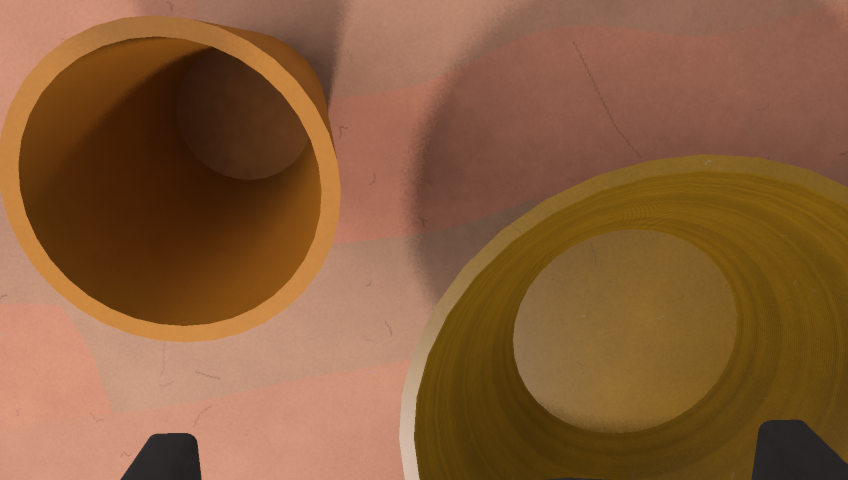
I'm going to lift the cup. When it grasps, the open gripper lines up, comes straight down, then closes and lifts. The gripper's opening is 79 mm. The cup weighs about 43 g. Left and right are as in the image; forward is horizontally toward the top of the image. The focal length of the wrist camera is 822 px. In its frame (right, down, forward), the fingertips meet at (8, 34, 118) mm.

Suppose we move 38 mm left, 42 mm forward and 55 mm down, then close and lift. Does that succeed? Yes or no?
No

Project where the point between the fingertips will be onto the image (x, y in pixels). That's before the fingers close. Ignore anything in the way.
(256, 114)

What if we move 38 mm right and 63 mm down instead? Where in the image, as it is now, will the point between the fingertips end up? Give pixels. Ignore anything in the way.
(628, 298)

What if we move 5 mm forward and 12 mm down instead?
(473, 404)

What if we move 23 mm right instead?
(638, 471)

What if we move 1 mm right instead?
(489, 475)

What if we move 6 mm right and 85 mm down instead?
(470, 264)

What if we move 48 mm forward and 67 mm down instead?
(454, 72)
